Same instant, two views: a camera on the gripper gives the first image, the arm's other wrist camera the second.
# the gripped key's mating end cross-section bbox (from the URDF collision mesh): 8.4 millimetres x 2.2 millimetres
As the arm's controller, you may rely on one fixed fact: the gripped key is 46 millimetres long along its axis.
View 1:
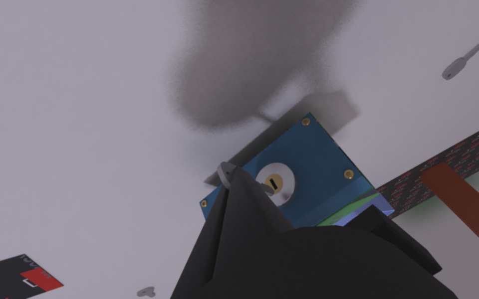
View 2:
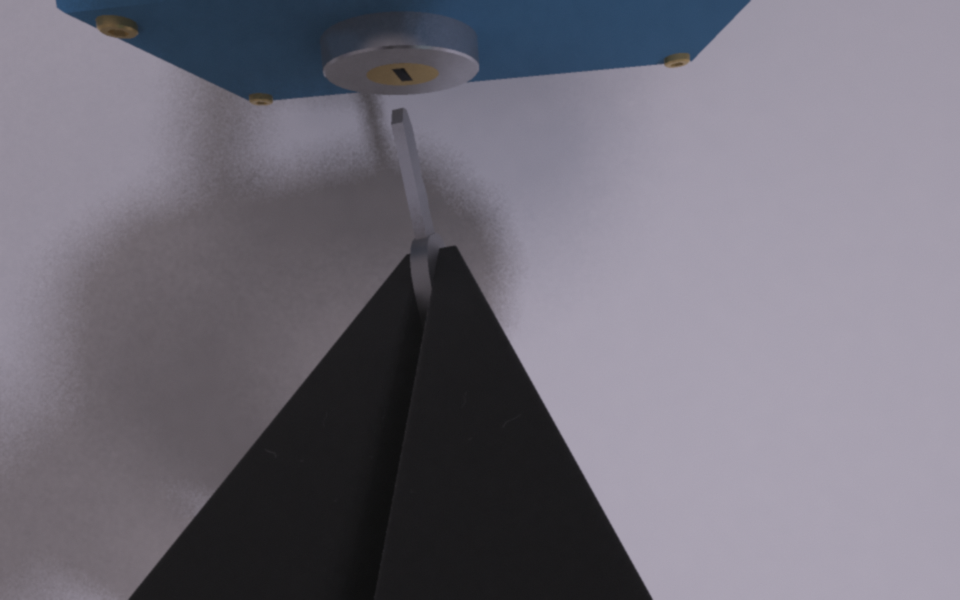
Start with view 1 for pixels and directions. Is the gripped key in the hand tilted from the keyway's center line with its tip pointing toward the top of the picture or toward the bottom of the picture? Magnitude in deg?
4° up

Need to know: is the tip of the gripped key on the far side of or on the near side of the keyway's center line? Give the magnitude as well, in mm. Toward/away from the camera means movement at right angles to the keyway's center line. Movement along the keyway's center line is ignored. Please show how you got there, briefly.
View 1: tip at [272, 191], keyway at [273, 184]
View 2: tip at [399, 109], keyway at [402, 74]
Let g be the gap along the axis, d the offset away from view 1's camera, and s the offset downward in view 1
s ≈ 4.6 mm
In view 1 it looks -1.3 mm out along the axis: 0.51 g + 0.86 d - 0.02 s = -1.3
In view 2 it looks 6.0 mm out along the axis: 0.96 g + 0.21 d - 0.19 s = 6.0
Solving: g = 8.6 mm, d = -6.5 mm
Answer: 6.5 mm to the near side

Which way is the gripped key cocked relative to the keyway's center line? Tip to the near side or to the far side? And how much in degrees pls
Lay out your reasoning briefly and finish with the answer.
If it were straight, the gripped key would be seen about 30° from end-on
It's seen about 37° from end-on
Its tail end leans 37 - 30 = 7° to the far side, so its tip points to the near side
Answer: 7° to the near side

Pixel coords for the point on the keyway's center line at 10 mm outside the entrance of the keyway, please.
[266, 180]

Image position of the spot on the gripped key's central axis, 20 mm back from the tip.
[252, 184]

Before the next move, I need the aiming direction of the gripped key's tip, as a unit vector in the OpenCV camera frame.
[0.67, 0.31, 0.68]

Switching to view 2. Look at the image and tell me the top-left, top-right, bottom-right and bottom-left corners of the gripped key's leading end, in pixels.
[391, 110], [403, 107], [406, 109], [395, 112]

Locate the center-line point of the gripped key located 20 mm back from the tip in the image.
[421, 215]

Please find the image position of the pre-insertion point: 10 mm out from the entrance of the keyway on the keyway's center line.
[406, 126]

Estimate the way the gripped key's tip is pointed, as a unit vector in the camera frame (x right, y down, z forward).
[-0.19, -0.97, -0.17]

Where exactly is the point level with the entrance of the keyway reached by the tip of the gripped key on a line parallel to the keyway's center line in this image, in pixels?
[395, 62]

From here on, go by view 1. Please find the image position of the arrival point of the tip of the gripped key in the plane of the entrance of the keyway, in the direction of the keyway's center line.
[278, 194]
